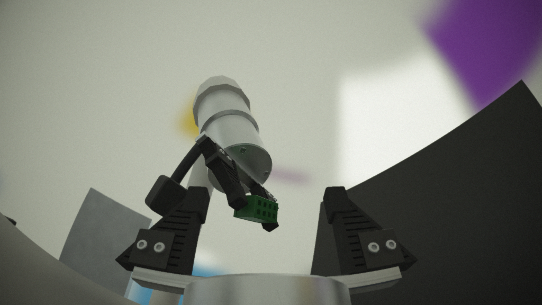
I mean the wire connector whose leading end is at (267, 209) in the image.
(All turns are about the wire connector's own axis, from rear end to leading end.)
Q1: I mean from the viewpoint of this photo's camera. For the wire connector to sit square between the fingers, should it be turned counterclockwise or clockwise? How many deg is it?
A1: 14.1 degrees clockwise
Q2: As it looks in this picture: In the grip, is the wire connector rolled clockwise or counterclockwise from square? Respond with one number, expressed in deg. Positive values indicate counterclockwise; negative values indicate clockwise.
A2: 14.1
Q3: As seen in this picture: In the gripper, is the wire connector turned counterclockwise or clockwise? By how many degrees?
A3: 14.1 degrees counterclockwise
